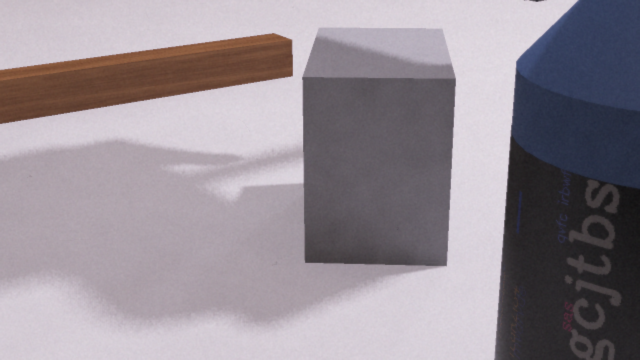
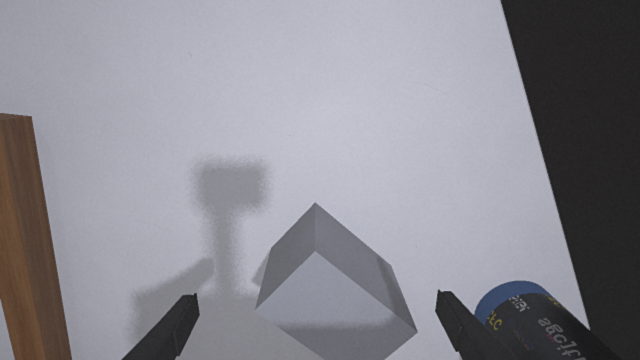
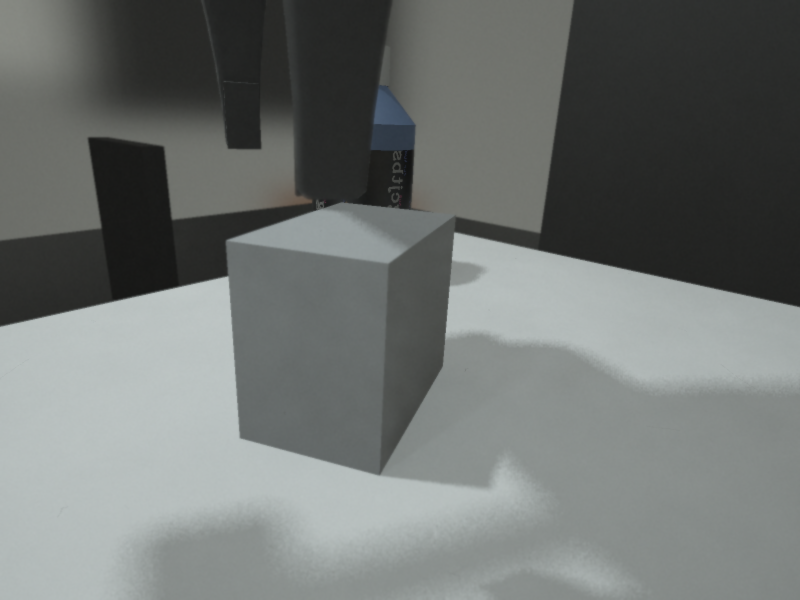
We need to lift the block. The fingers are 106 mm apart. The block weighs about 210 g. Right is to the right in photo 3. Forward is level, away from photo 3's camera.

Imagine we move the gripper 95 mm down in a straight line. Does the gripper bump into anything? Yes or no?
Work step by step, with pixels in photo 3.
Path of the gripper's tip: (272, 164) to (283, 452)
Height above the table: 85 mm to -10 mm
After 86 mm, a finger hits the table at (241, 361).
Answer: Yes
